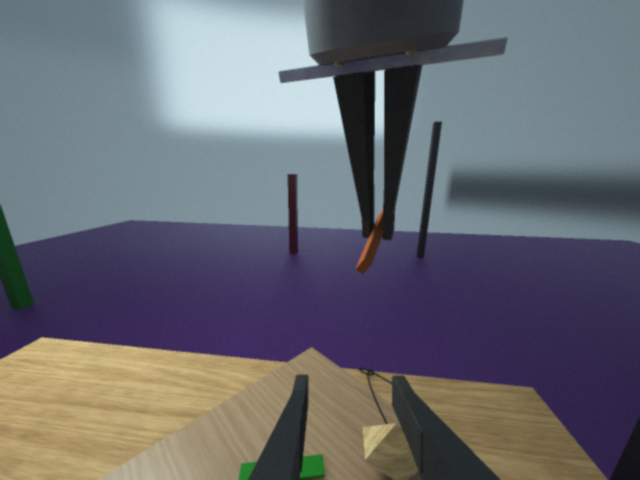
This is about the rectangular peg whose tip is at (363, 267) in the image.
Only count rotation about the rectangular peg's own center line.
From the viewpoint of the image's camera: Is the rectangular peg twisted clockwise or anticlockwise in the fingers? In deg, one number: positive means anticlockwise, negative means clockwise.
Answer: -32

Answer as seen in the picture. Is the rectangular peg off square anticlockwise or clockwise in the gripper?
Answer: Clockwise
